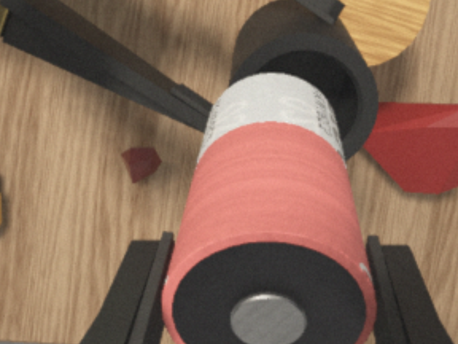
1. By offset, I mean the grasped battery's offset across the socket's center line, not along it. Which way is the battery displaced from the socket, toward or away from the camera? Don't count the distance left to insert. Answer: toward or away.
toward
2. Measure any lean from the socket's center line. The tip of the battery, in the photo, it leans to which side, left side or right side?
right
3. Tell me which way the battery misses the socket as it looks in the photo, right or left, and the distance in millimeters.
Left, 9.1 millimeters
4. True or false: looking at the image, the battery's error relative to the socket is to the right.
False
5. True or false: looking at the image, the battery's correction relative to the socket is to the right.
True
